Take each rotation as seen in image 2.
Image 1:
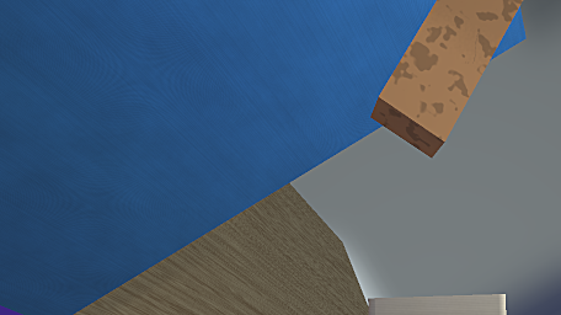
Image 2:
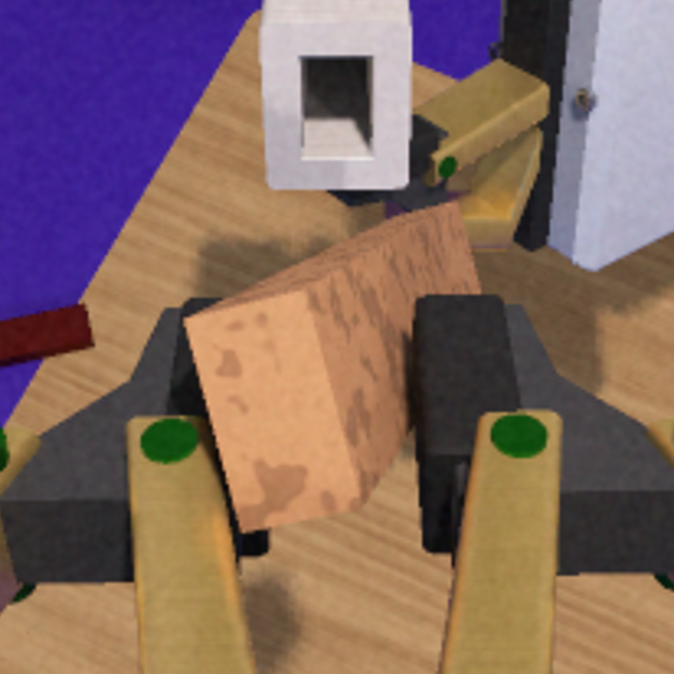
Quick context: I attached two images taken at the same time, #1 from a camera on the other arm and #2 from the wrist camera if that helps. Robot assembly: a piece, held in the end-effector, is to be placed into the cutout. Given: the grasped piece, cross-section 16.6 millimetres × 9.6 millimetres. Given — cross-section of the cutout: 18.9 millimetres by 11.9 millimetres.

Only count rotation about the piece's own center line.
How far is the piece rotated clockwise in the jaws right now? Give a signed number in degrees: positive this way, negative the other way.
-14

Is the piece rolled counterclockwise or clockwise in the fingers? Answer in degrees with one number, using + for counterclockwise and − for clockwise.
14
